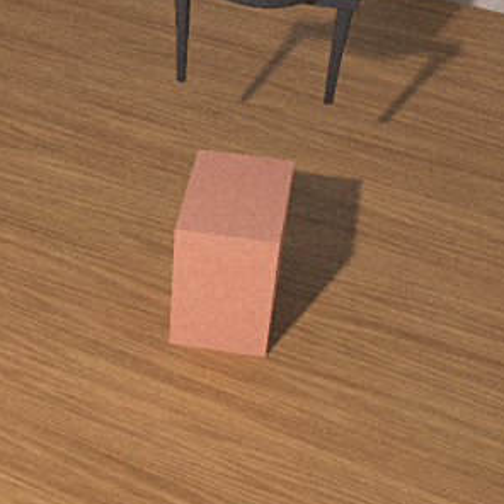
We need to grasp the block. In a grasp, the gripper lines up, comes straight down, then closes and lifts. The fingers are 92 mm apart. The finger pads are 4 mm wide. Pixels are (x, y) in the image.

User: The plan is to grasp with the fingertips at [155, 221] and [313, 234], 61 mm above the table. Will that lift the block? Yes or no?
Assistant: Yes
